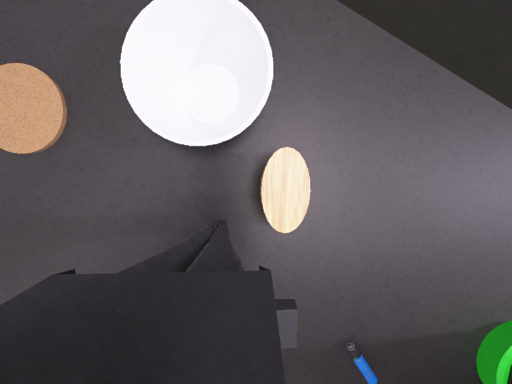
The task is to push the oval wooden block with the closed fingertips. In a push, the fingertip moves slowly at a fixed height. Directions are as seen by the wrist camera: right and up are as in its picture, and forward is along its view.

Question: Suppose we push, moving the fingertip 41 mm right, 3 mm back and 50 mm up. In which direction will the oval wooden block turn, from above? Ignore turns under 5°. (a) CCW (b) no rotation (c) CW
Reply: c

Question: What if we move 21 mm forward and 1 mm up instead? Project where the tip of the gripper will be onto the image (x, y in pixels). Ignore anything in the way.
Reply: (225, 223)

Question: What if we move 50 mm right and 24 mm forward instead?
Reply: (278, 224)

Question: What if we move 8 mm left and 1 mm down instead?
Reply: (212, 229)
